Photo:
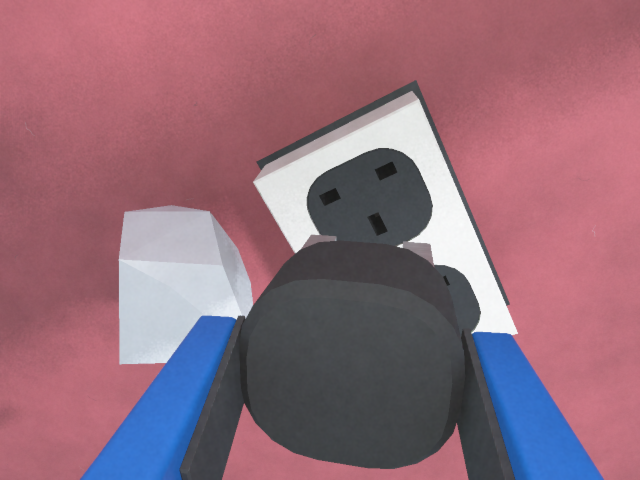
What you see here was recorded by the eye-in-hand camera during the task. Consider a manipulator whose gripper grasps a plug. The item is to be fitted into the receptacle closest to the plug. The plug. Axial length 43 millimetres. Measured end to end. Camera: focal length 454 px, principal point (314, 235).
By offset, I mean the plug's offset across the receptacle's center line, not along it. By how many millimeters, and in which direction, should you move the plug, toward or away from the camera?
2 mm away from the camera
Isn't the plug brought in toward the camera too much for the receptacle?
Yes
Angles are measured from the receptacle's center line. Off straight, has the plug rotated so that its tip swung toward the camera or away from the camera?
Away from the camera
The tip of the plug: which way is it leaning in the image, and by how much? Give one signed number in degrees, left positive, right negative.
-5°
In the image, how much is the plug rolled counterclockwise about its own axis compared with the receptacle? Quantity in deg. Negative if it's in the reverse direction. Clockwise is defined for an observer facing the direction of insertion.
-28
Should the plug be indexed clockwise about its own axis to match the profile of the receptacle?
No
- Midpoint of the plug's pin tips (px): (367, 282)
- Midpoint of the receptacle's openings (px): (368, 206)
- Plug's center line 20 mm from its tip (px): (358, 320)
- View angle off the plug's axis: 23 degrees
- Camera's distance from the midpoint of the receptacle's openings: 16.6 cm
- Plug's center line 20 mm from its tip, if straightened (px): (367, 331)
